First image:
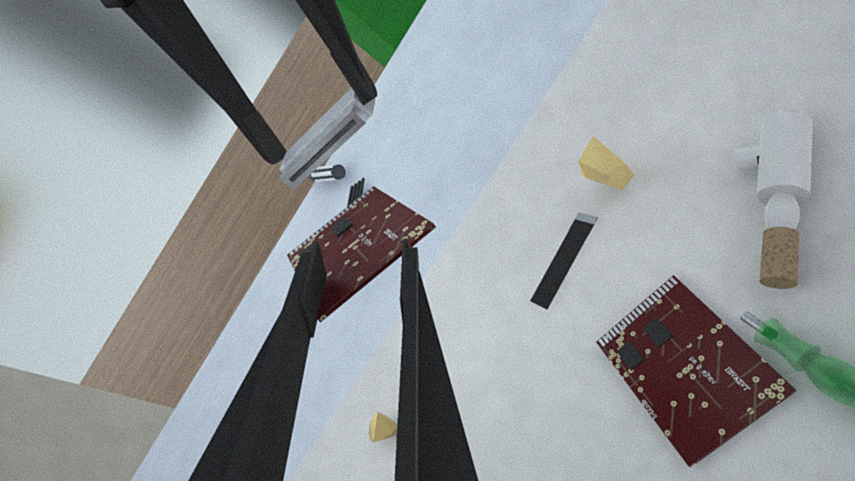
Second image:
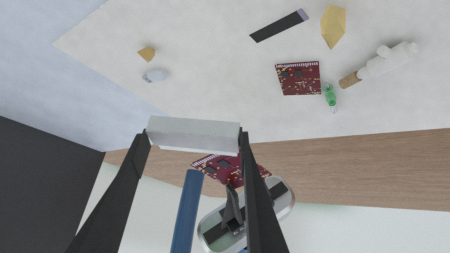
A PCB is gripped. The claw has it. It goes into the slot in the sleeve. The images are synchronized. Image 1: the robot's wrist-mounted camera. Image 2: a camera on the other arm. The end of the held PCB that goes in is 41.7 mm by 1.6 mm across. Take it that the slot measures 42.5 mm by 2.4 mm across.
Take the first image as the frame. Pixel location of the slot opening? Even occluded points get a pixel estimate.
(321, 152)
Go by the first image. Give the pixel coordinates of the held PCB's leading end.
(331, 221)
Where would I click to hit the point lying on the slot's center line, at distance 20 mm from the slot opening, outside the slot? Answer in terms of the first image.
(313, 178)
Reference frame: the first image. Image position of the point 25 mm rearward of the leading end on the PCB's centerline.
(348, 239)
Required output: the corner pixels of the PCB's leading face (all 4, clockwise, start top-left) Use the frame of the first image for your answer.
(287, 254), (372, 186), (375, 189), (289, 257)
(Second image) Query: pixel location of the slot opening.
(199, 146)
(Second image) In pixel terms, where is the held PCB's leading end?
(210, 154)
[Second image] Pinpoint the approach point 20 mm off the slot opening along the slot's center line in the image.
(204, 160)
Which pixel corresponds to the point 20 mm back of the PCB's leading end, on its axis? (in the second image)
(226, 165)
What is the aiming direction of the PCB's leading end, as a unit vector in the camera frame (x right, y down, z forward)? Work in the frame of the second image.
[-0.59, -0.49, -0.64]
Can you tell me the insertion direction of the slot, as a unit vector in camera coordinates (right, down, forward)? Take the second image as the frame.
[-0.08, -0.53, -0.84]
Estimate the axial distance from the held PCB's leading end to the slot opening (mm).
35.9
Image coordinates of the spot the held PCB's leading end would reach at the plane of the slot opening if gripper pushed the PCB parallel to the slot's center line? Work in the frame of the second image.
(203, 129)
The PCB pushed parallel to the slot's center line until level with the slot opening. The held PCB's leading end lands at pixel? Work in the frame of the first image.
(343, 170)
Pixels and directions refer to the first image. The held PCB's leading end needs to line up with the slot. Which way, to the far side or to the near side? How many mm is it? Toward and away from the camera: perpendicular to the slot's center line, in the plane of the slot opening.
5.6 mm to the near side
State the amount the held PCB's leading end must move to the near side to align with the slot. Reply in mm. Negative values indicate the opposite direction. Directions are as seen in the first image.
5.6
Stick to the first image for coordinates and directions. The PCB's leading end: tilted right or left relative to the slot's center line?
left
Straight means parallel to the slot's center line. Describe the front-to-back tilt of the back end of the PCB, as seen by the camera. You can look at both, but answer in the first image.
Leaning toward the camera
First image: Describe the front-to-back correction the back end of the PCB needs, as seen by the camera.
Leaning away from the camera
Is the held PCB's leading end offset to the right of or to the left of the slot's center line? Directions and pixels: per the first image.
right
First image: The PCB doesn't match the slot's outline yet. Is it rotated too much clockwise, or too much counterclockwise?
It's rotated too much clockwise.
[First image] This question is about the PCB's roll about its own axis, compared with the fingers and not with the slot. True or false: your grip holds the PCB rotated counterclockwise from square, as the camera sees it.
True
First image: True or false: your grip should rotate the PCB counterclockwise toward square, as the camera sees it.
False
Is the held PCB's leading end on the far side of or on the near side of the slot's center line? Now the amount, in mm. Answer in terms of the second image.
10.9 mm to the far side
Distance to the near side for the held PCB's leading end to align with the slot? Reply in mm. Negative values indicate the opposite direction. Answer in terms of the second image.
10.9
